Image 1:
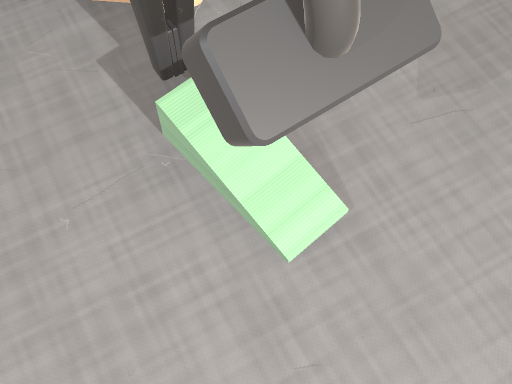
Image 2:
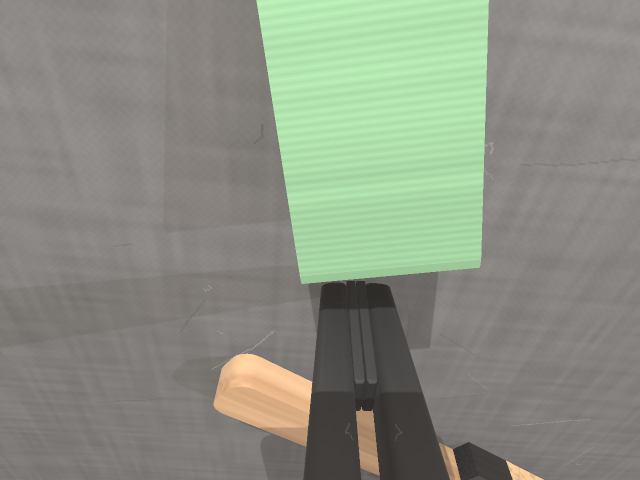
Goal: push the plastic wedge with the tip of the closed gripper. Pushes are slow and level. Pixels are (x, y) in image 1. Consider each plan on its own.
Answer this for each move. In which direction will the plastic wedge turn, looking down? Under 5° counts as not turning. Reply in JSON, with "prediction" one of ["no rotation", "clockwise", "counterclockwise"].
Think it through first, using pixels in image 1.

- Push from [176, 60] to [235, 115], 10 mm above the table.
Center of mass: [235, 146]
Looking along the push, its line passes 10 mm left of the center of mass.
Pushing on the left turns it clockwise.
Answer: {"prediction": "clockwise"}

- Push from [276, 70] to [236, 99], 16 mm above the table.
Center of mass: [235, 146]
Looking along the push, its line passes 14 mm right of the center of mass.
Pushing on the right turns it counterclockwise.
Answer: {"prediction": "counterclockwise"}

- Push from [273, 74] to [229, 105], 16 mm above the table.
Center of mass: [235, 146]
Looking along the push, its line passes 13 mm right of the center of mass.
Pushing on the right turns it counterclockwise.
Answer: {"prediction": "counterclockwise"}

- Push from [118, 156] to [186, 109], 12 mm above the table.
Center of mass: [235, 146]
Looking along the push, its line passes 27 mm left of the center of mass.
Pushing on the left turns it clockwise.
Answer: {"prediction": "clockwise"}

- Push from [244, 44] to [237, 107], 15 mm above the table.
Center of mass: [235, 146]
The line of the push goes through the center of mass.
The fingertip meets that side 44° from head-on, so it slides along it, and the force ends up right of the center of mass.
That turns it counterclockwise.
Answer: {"prediction": "counterclockwise"}
